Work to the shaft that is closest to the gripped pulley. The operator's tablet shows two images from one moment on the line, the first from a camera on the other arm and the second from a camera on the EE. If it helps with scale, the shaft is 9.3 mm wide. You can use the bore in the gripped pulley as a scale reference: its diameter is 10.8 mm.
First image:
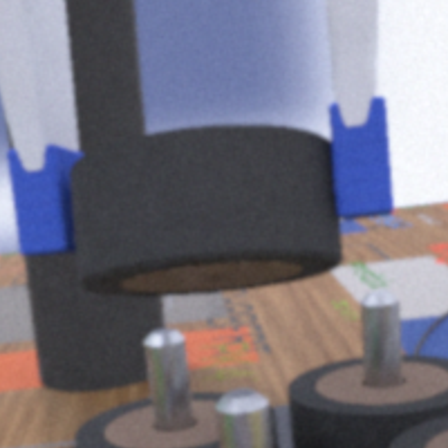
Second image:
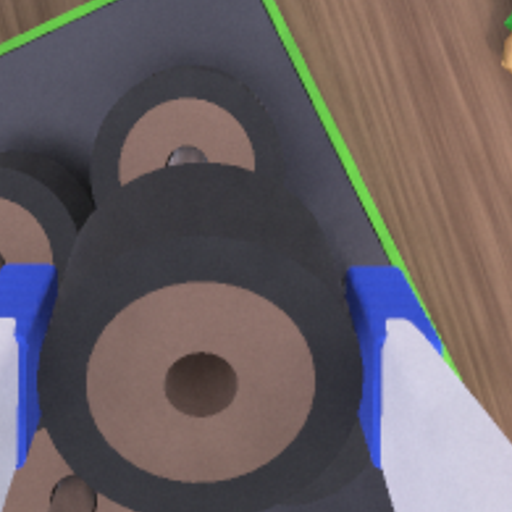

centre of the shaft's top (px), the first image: (240, 393)
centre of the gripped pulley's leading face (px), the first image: (211, 278)
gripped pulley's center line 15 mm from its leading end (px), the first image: (204, 195)
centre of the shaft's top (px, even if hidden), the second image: (181, 191)
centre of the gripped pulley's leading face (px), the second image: (201, 284)
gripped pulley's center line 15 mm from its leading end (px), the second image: (201, 353)
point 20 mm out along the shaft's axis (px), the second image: (173, 218)
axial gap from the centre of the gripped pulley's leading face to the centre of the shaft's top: 18 mm
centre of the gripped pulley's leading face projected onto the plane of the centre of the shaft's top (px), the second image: (204, 249)
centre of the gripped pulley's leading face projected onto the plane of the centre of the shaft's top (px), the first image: (221, 375)
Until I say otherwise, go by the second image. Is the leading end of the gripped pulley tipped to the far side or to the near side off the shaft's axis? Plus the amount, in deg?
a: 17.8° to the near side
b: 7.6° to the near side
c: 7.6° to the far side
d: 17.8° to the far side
a
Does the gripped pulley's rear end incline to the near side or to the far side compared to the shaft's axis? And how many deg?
17.8° to the far side
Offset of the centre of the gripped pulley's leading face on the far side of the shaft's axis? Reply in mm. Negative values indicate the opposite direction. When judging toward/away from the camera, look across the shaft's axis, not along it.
10
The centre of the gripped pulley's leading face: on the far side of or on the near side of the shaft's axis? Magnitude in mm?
10 mm to the far side
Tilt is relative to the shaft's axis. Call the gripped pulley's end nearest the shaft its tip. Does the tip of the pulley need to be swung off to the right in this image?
Yes.
